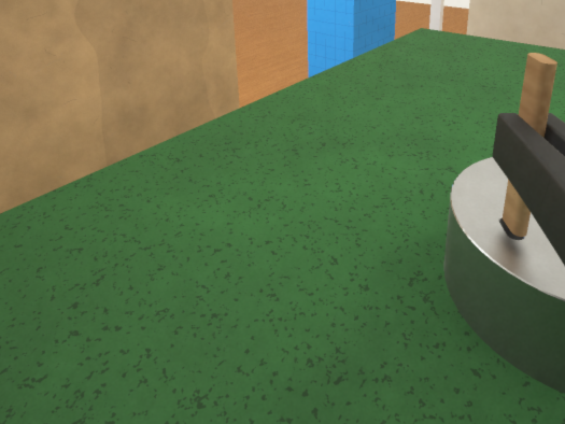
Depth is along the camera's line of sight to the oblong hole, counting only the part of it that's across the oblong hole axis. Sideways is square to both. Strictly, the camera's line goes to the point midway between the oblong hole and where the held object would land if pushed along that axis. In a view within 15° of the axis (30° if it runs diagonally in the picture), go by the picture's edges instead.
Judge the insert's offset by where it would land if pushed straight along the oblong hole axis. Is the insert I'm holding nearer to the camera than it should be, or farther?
It's nearer than it should be.
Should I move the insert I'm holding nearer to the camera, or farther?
I should move it farther.
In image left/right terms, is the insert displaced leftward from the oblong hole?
No
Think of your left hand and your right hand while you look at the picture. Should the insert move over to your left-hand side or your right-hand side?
It should move over to the left-hand side.
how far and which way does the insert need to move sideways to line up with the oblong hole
0.7 mm left
